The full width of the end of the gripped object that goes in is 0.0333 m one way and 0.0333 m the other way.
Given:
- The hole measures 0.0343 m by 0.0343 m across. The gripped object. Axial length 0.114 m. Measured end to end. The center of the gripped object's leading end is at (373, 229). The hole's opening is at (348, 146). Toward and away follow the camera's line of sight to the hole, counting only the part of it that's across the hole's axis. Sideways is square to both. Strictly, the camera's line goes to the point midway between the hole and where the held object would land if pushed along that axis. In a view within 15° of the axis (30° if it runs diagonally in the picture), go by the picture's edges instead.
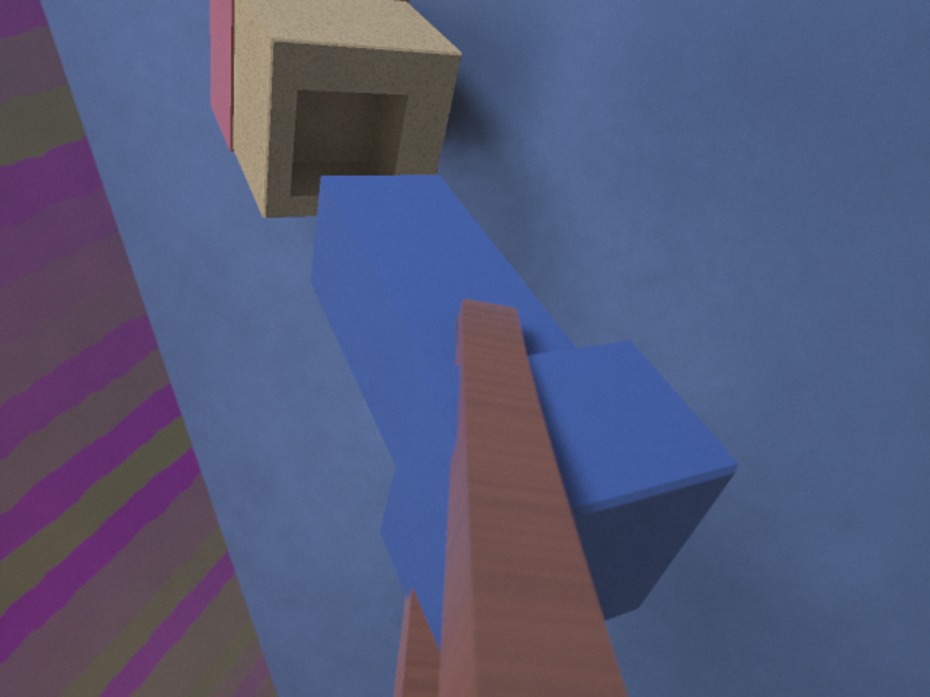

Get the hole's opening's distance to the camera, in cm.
23.1 cm

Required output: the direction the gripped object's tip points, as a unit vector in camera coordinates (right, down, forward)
[-0.41, -0.65, 0.64]

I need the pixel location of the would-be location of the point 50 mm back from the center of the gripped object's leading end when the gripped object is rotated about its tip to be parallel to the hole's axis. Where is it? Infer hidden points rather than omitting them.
(444, 344)

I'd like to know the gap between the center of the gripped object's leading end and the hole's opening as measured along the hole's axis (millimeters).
38 mm

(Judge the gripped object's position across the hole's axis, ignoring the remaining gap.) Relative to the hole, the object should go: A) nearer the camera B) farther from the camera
A

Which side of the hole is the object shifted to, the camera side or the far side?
The far side, 2 mm.

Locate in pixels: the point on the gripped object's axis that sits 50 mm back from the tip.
(444, 345)

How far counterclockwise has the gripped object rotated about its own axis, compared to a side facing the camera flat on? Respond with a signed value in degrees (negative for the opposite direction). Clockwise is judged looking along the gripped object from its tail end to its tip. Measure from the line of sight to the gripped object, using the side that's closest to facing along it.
-34.2

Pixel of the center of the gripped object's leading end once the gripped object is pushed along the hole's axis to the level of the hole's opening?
(333, 164)

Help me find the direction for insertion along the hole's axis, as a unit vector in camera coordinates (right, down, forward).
[-0.41, -0.65, 0.64]

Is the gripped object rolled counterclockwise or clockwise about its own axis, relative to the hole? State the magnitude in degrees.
0.0 degrees
